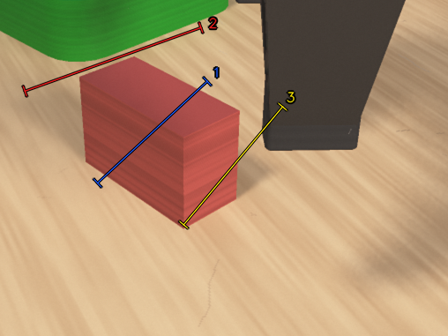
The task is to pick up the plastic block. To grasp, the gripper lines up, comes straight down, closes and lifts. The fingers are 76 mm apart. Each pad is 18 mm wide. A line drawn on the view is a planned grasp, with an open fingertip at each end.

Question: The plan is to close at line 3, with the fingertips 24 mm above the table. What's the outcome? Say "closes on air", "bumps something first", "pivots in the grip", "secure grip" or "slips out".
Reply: slips out
